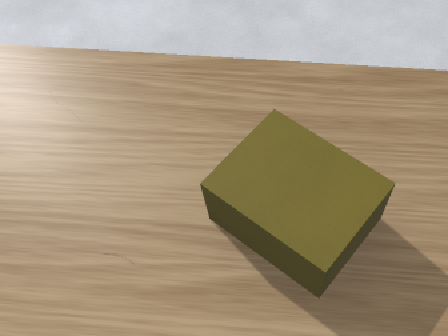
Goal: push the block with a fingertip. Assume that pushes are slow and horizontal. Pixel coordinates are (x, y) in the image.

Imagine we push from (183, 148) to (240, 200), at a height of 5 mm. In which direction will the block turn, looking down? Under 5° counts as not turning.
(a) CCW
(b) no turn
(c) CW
a
